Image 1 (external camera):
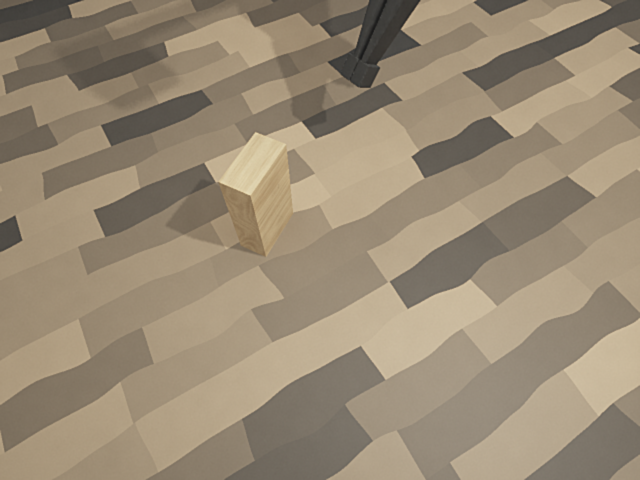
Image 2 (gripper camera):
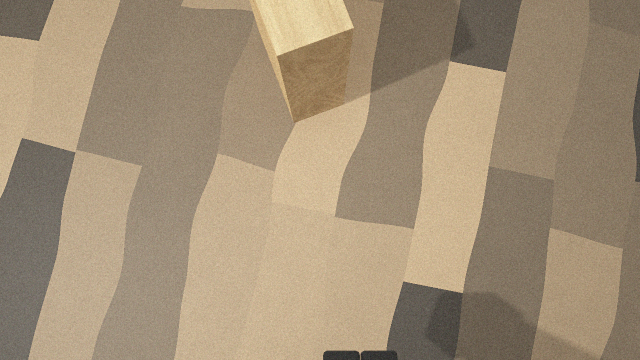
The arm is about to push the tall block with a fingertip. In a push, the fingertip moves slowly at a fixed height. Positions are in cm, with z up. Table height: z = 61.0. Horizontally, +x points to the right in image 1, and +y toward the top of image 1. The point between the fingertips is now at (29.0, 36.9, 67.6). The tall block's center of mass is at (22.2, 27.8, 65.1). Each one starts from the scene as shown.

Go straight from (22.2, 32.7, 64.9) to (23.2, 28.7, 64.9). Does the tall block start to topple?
No.

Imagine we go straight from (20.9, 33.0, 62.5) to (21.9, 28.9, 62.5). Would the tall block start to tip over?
No.

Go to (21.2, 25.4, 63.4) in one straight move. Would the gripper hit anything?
Yes.

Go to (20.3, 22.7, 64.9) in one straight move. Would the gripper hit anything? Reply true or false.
true

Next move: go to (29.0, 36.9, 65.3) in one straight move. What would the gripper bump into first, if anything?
Nothing

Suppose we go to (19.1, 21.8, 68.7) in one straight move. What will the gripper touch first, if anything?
The tall block
